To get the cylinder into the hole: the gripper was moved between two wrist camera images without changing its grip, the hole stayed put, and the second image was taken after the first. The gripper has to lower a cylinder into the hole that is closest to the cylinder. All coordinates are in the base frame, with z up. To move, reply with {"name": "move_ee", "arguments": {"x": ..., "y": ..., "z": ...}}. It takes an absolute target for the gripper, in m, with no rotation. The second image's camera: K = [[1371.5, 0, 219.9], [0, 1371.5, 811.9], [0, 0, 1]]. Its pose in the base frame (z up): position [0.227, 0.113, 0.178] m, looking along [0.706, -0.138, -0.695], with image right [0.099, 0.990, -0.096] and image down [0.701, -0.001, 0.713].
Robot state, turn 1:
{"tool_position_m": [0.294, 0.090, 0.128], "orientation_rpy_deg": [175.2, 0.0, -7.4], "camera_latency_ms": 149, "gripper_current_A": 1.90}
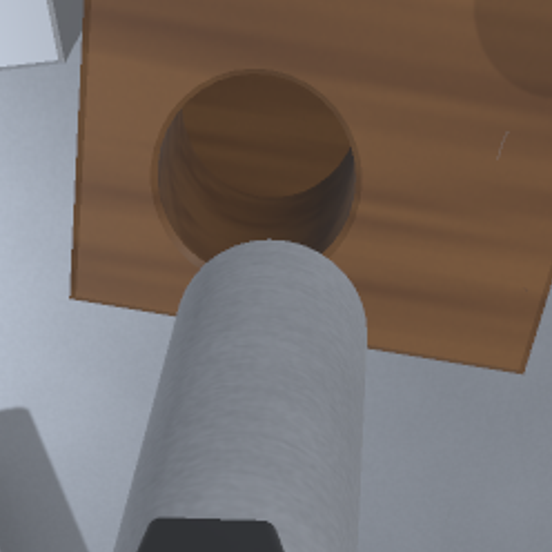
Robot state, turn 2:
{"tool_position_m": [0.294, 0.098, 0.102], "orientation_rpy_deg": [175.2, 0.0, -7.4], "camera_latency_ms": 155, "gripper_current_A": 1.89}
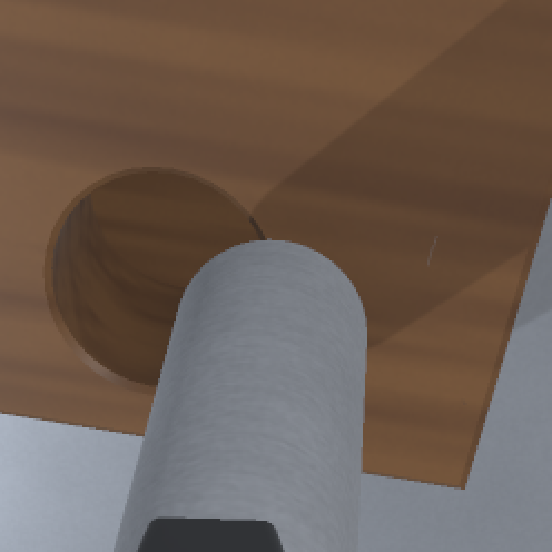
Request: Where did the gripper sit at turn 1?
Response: [0.294, 0.090, 0.128]
